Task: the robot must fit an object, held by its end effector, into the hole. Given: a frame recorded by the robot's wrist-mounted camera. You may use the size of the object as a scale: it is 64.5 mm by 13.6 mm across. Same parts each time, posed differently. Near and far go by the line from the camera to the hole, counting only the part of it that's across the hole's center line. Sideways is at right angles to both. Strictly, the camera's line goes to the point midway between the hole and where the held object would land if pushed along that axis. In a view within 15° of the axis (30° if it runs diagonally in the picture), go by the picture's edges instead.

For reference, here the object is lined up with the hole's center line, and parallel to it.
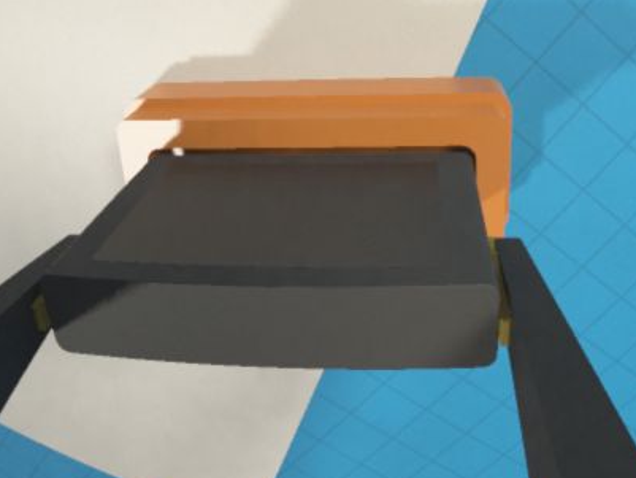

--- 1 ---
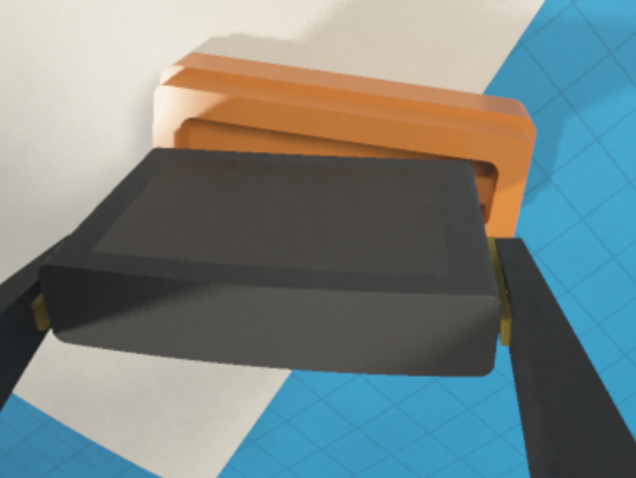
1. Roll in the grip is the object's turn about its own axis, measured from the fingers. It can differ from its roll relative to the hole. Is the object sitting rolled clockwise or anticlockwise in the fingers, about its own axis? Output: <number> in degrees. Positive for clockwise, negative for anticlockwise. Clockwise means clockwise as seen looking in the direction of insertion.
+3
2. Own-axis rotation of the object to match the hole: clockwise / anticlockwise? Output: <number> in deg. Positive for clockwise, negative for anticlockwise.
+6
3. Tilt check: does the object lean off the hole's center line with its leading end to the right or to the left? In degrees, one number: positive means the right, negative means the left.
0

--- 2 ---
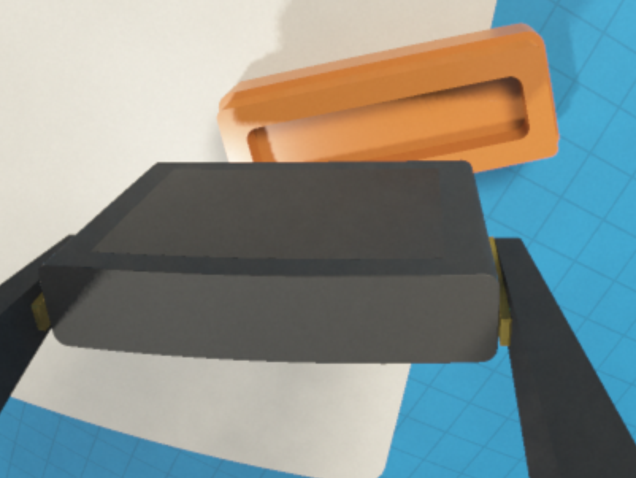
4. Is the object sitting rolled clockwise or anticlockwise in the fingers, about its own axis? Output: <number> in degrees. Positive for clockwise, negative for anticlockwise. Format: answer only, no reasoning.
0
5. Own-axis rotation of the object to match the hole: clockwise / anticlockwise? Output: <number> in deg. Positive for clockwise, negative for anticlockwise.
-11
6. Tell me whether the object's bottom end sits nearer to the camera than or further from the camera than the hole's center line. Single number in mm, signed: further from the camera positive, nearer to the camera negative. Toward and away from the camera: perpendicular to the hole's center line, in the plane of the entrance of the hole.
+7.1
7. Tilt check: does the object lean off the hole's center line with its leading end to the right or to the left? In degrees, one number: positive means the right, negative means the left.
+1

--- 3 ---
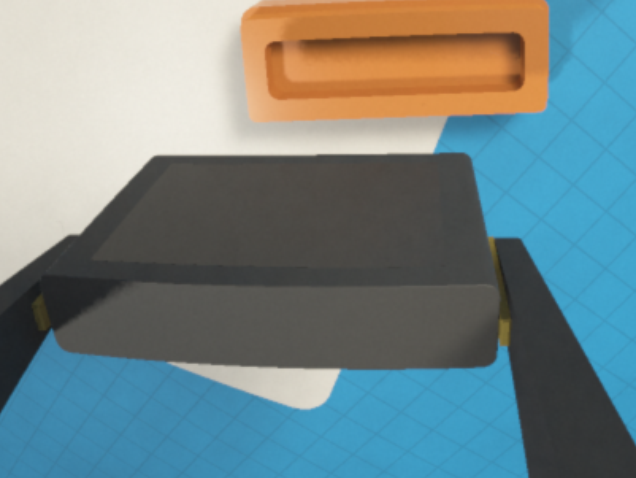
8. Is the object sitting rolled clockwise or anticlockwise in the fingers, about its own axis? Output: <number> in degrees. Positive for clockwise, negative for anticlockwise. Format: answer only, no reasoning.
0
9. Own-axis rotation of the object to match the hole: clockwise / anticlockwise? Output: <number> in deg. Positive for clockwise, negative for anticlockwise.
-1
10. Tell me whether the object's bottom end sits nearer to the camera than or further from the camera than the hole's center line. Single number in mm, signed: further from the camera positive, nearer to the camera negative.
+16.7
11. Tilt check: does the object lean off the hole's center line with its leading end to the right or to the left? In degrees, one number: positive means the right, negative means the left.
0
